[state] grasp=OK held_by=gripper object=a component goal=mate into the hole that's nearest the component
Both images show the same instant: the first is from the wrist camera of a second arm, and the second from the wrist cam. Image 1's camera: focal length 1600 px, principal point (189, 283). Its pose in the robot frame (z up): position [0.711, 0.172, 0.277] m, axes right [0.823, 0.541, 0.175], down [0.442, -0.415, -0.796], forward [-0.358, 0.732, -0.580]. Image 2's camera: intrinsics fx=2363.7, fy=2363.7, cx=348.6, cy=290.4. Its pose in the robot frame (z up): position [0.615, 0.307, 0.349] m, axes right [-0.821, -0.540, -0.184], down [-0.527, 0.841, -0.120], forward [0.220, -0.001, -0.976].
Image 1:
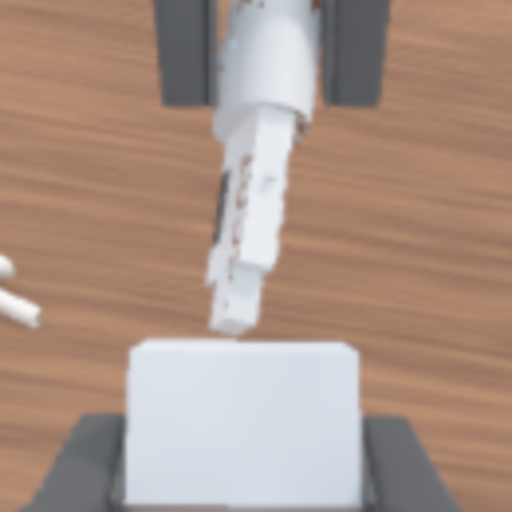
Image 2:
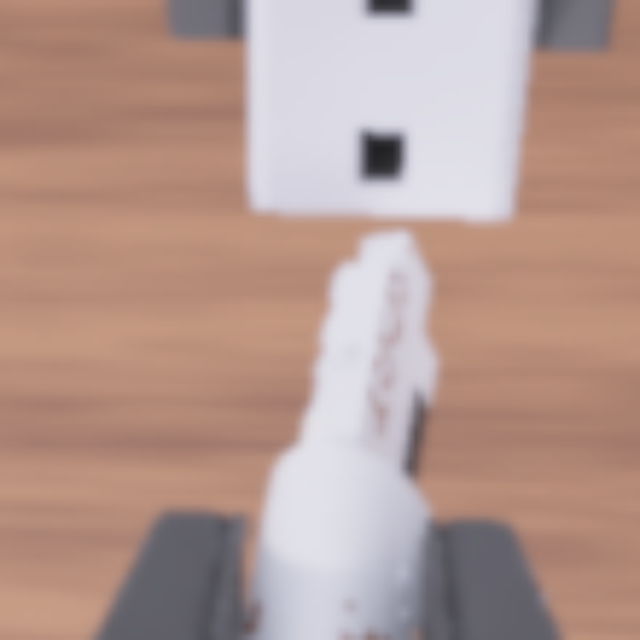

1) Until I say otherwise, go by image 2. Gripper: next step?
Swing the component's back end 7.1° to the right, pivoting on its tip. Twist it 20.1° clockwise, as seen from its back end. Shift the component 1.4 mm to the left and 1.2 mm toward the viewer. Then slide it straight in.
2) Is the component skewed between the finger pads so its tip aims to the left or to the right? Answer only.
right
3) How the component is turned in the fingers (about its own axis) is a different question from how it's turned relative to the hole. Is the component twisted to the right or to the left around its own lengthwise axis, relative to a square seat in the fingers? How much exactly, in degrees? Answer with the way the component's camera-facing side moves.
Can't tell exactly from this view: somewhere between 25.0° left and 3.0° right. A closer look or another angle would help.
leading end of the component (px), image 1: (232, 326)
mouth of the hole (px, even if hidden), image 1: (244, 409)
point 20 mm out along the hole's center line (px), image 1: (245, 237)
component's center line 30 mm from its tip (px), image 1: (266, 84)
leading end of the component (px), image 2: (398, 259)
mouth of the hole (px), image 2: (381, 156)
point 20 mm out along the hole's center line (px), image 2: (378, 350)
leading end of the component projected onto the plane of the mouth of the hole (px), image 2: (399, 167)
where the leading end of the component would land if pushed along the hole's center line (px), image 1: (231, 411)
